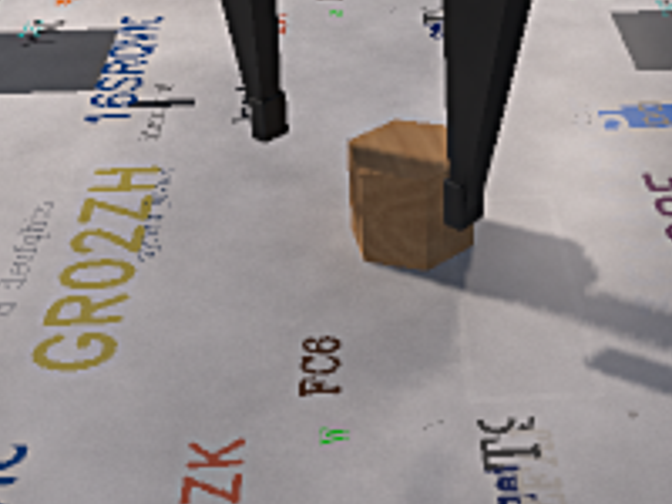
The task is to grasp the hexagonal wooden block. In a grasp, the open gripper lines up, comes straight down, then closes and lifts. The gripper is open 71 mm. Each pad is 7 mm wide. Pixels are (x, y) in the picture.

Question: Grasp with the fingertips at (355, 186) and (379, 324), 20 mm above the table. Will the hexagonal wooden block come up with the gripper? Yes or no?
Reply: No
